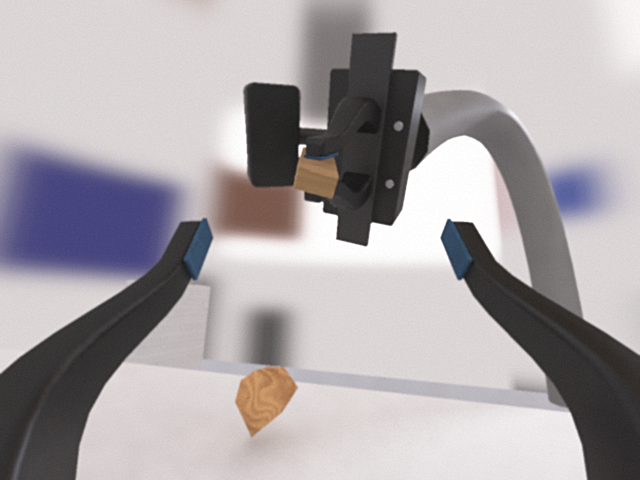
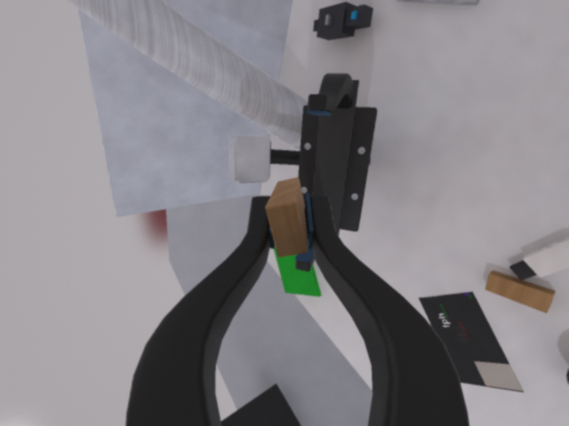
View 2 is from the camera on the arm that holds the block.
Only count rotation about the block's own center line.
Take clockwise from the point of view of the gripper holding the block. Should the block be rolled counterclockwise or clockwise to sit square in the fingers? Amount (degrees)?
13° clockwise
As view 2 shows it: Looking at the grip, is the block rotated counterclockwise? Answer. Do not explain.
yes
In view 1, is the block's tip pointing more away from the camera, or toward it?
toward
